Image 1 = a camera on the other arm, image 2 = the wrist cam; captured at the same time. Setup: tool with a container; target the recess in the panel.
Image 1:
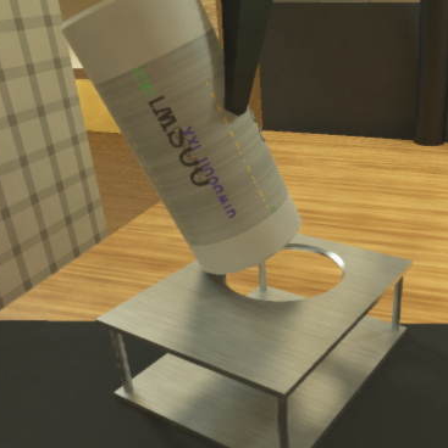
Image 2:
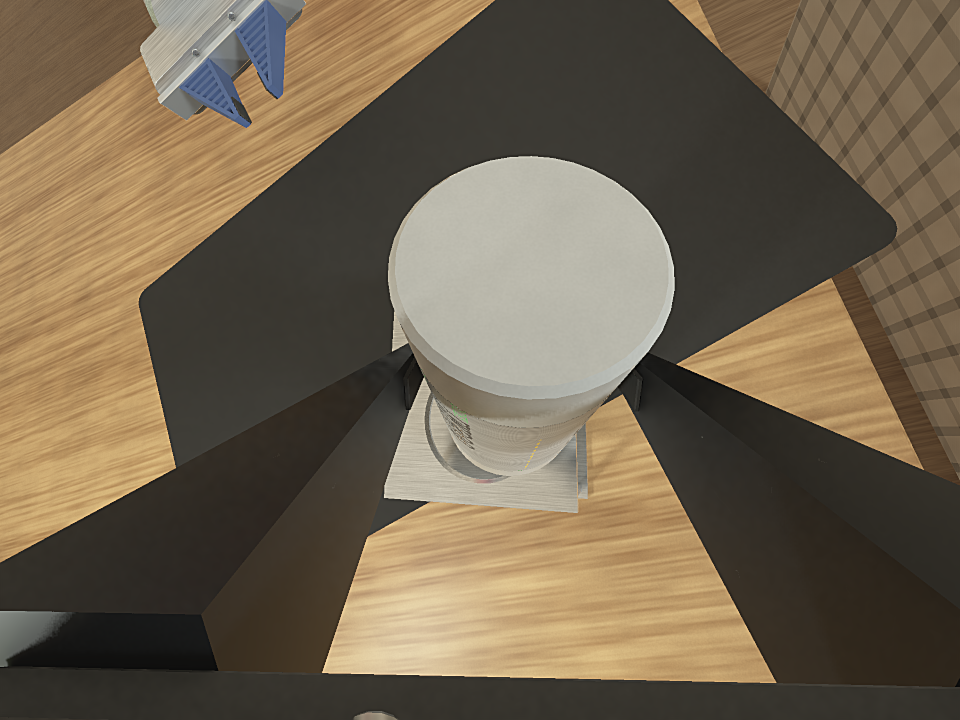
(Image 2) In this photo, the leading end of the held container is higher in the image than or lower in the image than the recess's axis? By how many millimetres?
Higher, 4.3 mm
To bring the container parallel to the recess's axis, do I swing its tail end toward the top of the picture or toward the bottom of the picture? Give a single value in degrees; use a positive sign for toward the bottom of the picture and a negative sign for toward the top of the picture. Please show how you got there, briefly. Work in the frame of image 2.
Leading end at (509, 413)
50 mm back along its center line: (513, 382)
If it were straight, that would be at (474, 407)
The difference has a component of 29.9 px toward the top of the picture
At about 2.48 px/mm, that's 29.9 / 2.48 = 12.1 mm
Its tail end leans asin(12.1 / 50) = 14° that way, so its leading end points toward the bottom of the picture
Answer: 14
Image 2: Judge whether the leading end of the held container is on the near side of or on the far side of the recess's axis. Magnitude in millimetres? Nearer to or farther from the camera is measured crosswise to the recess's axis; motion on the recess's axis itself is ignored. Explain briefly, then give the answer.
Image 2: leading end at (509, 413), recess at (481, 418)
Image 1: leading end at (251, 243), recess at (283, 269)
Let g be the gap along the axis, d the offset away from image 2's camera, and s the offset downward in image 2
s ≈ -4.3 mm
In image 2 it looks -14.2 mm out along the axis: 0.34 g + 0.94 d + 0.02 s = -14.2
In image 1 it looks 15.4 mm out along the axis: 0.88 g - 0.3 d + 0.36 s = 15.4
Solving: g = 12.6 mm, d = -19.6 mm
Answer: Near side, 19.6 mm
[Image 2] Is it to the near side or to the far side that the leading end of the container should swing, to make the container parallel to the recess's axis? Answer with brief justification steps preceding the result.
Leading end at (509, 413)
50 mm back along its center line: (513, 382)
If it were straight, that would be at (474, 407)
The difference has a component of 33.0 px to the near side
At about 2.34 px/mm, that's 33.0 / 2.34 = 14.1 mm
Its tail end leans asin(14.1 / 50) = 16° that way, so its leading end points to the far side
Answer: Near side
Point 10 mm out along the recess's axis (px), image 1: (283, 253)
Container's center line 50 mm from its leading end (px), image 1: (210, 165)
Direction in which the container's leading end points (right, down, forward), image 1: [0.38, 0.79, 0.49]
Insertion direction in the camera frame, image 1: [0.01, 0.86, 0.50]
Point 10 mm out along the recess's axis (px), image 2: (474, 417)
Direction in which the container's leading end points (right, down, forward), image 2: [0.02, 0.39, 0.92]
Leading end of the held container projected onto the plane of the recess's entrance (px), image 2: (515, 413)
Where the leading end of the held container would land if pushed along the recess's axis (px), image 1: (253, 263)
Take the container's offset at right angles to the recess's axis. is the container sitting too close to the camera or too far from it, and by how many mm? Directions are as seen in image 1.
too far from the camera, 10.0 mm
